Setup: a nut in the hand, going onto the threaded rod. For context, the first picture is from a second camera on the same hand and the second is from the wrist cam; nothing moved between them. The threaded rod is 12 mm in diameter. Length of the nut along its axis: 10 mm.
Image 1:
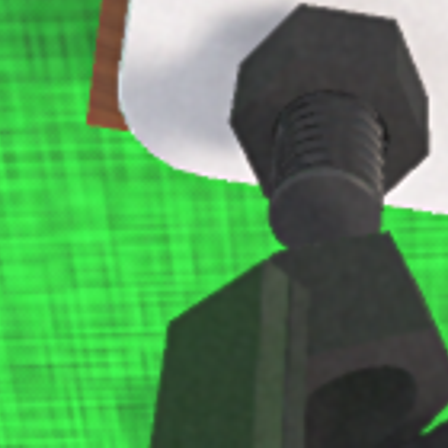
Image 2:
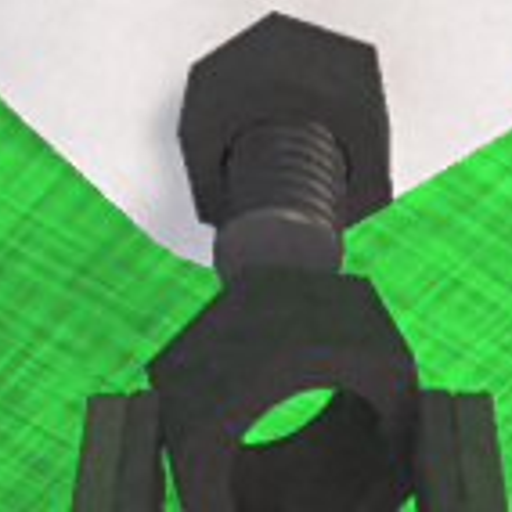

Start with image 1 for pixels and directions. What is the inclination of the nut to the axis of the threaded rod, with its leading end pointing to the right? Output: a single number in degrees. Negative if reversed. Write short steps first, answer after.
Leading end at (312, 311)
10 mm back along its center line: (348, 413)
If it were straight, that would be at (305, 407)
The difference has a component of 43.9 px to the right
At about 11.78 px/mm, that's 43.9 / 11.78 = 3.7 mm
Its tail end leans asin(3.7 / 10) = 22° that way, so its leading end points to the left
Answer: -22

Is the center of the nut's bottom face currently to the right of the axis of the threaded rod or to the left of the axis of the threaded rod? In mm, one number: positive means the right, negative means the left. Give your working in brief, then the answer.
Leading end at (312, 311), threaded rod at (324, 219)
Gap along the axis ≈ 10.5 mm
Pushed straight on, it lands at (318, 225)
Its miss has a component of 6.3 px to the left
Scale that way ≈ 10.04 px/mm
Offset = 6.3 / 10.04 = 0.6 mm
Answer: -0.6

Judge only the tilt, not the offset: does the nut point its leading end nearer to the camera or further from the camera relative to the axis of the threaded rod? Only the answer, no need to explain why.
nearer
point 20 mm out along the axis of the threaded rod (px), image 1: (313, 395)
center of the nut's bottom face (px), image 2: (270, 373)
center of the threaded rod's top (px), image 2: (276, 263)
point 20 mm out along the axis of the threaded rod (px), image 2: (258, 470)
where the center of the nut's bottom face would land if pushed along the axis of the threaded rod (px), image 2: (279, 272)
